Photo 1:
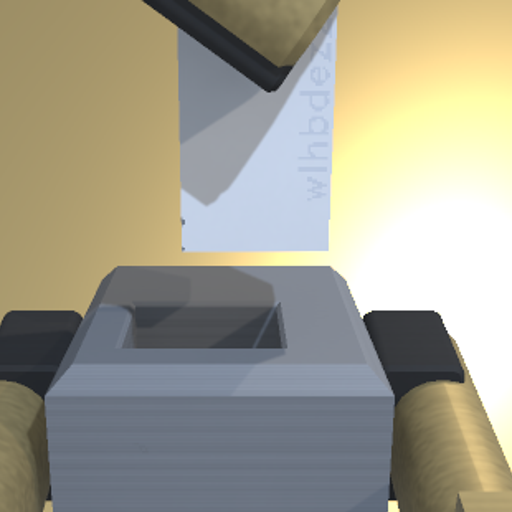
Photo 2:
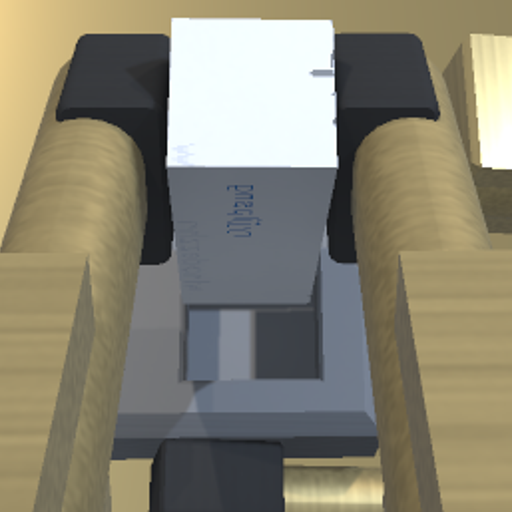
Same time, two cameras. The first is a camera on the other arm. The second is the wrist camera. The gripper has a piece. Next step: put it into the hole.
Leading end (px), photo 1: (253, 235)
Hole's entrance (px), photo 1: (203, 322)
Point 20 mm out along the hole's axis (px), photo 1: (201, 126)
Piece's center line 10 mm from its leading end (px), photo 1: (254, 134)
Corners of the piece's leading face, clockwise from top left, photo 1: (188, 220), (317, 220), (328, 252), (181, 252)
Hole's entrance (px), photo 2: (251, 312)
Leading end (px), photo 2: (246, 244)
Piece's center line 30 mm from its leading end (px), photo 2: (250, 130)
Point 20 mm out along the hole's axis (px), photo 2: (250, 256)
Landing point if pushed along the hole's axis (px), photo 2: (246, 270)
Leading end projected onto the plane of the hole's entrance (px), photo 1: (253, 321)
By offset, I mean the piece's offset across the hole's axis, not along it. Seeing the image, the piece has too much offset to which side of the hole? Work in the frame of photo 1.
The right
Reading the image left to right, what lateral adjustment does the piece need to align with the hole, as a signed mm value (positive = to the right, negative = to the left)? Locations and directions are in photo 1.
-5.2 mm
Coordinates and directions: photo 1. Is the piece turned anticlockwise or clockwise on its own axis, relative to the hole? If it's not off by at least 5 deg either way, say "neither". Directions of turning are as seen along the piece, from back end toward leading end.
neither
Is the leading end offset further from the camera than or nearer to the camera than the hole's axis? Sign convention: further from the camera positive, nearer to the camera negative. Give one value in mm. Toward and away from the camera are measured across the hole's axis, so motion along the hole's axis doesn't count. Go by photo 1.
0.5
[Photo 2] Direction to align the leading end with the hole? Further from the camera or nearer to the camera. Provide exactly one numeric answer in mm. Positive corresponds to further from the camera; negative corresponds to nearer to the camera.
-5.2
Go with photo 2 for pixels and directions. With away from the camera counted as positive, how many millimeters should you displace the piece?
-5.2 mm
